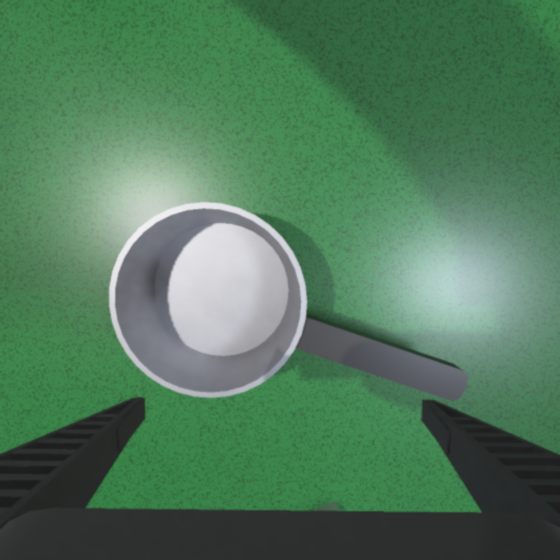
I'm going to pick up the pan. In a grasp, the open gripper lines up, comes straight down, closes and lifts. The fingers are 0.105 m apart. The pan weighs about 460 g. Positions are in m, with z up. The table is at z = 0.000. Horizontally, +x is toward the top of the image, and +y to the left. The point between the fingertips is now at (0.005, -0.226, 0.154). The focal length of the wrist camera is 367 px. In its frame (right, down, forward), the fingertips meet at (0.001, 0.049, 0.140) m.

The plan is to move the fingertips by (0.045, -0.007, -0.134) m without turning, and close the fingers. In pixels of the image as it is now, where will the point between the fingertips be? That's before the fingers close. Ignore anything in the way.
(292, 263)

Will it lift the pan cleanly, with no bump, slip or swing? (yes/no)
no

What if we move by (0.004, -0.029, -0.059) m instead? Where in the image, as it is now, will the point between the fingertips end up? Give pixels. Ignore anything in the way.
(338, 349)

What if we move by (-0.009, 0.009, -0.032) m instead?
(263, 395)

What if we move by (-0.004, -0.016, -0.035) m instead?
(317, 382)

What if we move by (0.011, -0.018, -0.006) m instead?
(328, 375)

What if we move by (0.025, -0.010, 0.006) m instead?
(311, 350)

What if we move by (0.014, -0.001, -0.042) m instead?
(284, 342)

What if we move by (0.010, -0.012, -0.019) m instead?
(311, 366)
